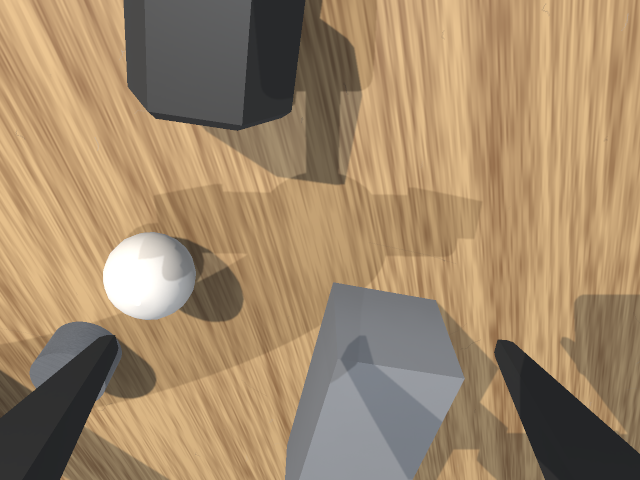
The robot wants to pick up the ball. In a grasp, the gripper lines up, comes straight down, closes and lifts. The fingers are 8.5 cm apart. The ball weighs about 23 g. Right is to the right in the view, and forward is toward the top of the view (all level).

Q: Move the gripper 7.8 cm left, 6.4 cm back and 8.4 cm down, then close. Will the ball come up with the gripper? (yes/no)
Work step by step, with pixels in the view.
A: Open fingertips: (39, 322) and (231, 325)
Their height above the table: 4.7 cm
Way in: clear.
Between the pads: nothing. They close 0.6 cm short of it.
Answer: no
